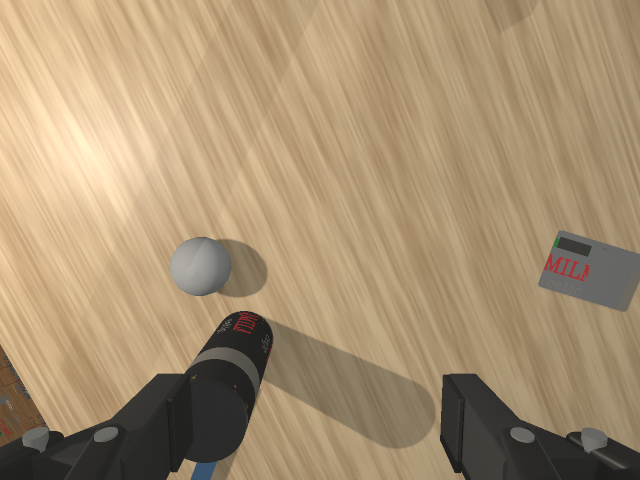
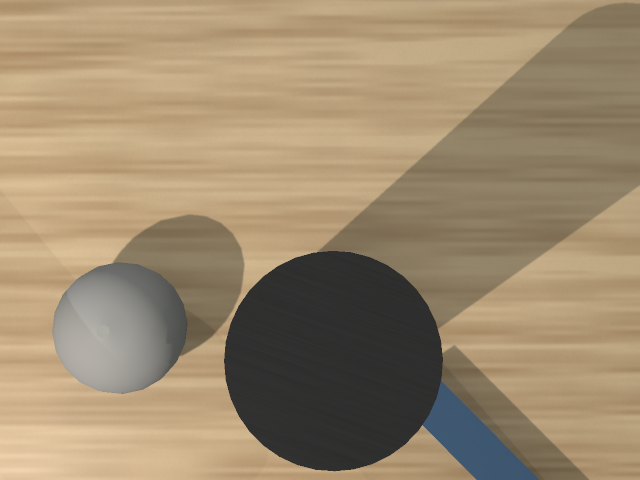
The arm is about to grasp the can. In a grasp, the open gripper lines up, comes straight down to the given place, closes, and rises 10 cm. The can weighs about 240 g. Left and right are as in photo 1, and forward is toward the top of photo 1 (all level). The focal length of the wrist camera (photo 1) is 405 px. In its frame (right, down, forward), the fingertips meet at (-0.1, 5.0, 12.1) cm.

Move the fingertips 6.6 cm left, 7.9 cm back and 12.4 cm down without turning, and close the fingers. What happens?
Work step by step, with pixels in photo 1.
Open fingertips: (155, 413) and (273, 413)
Their height above the table: 12.3 cm
Way in: clear.
The fingers overlap it by 1.1 cm from their tips.
Width at the pads: 5.2 cm
Once gripped, the pads press on it head-on.
Weight: about 240 g
Center of mass: (228, 371), 0.1 cm horizontally from the middle of where it's gripped
The pads can hold that.
Answer: It's held firmly, and lifts cleanly.

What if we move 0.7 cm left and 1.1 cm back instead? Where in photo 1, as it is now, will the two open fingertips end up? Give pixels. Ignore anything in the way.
(169, 440) and (415, 441)

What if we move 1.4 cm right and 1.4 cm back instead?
(240, 451) and (485, 451)

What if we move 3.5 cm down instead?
(221, 356) and (413, 356)
